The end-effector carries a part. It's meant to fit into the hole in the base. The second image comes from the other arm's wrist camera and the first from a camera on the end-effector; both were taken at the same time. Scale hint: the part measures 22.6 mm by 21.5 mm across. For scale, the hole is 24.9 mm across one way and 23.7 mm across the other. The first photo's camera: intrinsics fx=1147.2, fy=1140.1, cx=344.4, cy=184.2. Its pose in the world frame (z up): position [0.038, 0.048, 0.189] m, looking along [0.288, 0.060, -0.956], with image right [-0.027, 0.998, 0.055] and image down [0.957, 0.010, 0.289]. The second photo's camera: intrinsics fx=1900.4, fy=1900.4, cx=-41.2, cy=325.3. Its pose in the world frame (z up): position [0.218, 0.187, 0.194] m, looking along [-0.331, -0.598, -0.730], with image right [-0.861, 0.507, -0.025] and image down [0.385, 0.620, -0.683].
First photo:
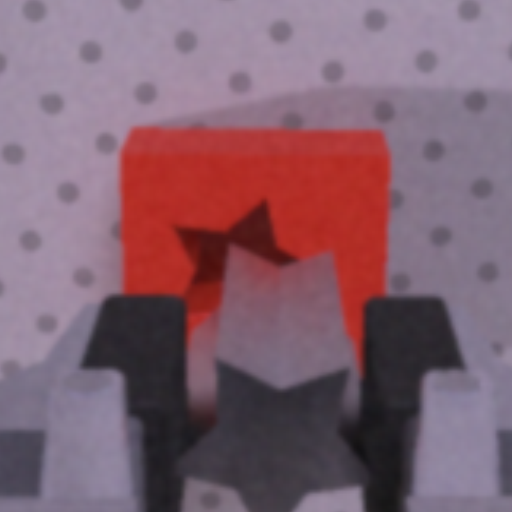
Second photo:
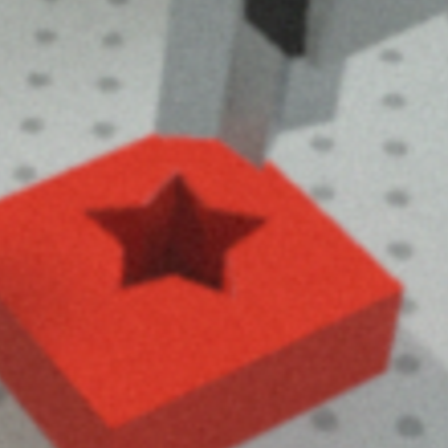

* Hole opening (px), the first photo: [240, 272]
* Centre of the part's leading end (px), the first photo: [275, 312]
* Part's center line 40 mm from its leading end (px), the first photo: [275, 443]
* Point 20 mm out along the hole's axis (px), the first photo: [236, 323]
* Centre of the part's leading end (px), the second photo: [237, 108]
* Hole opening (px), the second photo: [175, 236]
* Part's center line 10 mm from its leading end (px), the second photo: [247, 43]
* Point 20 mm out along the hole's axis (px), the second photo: [184, 121]
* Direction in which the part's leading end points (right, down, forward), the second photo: [-0.02, 0.70, 0.71]
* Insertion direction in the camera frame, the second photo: [0.02, 0.68, 0.73]
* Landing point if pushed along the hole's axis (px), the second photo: [222, 250]
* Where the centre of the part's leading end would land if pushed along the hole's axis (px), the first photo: [276, 251]
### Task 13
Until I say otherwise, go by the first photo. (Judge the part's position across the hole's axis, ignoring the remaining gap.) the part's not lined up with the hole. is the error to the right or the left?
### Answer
to the right
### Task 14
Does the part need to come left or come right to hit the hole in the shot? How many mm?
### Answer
Left, 5.4 mm
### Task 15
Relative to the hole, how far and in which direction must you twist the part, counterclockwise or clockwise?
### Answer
Twist it 22° counterclockwise.
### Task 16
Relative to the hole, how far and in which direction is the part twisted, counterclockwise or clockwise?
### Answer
It's twisted 22° clockwise.
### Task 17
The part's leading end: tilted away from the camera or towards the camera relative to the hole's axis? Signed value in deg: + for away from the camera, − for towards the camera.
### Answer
3
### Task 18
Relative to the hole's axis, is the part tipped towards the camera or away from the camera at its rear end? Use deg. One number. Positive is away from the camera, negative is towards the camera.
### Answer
-3
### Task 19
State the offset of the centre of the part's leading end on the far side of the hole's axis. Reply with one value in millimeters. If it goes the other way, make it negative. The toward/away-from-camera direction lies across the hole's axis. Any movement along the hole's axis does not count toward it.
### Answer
-3.8
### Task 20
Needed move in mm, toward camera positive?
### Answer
-3.8 mm
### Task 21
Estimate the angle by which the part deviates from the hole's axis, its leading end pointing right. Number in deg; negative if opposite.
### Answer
0
